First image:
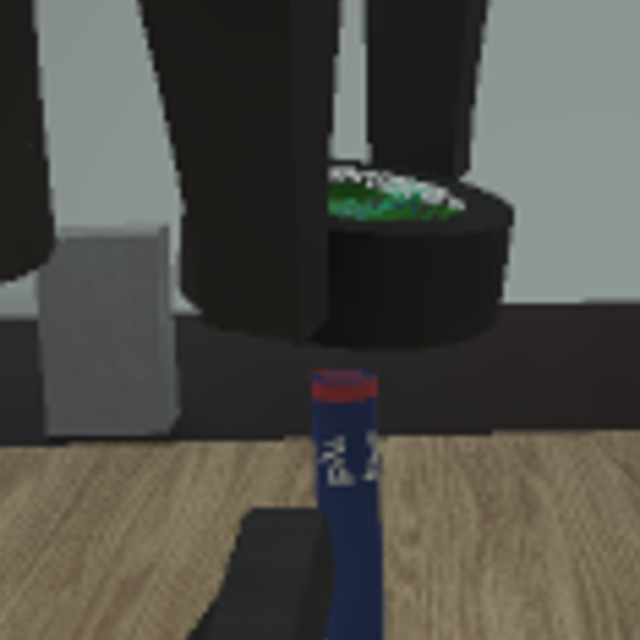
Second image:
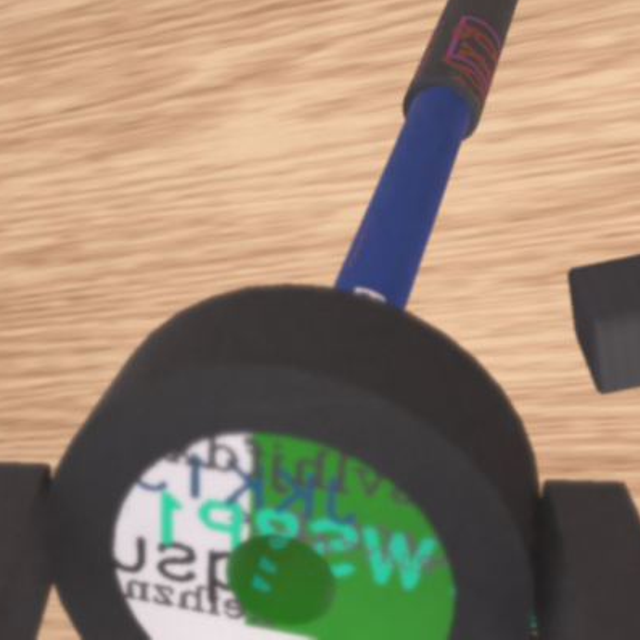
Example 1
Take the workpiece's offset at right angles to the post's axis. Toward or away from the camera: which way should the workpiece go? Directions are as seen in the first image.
Away from the camera
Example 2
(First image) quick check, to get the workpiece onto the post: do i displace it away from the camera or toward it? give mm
away from the camera, 1.6 mm
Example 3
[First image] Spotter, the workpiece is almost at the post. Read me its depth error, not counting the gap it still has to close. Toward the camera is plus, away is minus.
+1.6 mm
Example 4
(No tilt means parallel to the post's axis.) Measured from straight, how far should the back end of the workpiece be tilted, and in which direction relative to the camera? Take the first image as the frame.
6.6°, away from the camera
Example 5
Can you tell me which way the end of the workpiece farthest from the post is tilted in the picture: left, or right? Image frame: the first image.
Right
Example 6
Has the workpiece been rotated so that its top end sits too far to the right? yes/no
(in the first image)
yes
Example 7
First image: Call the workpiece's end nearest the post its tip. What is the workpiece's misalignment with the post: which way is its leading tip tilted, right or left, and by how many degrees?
Left, 7.6 degrees
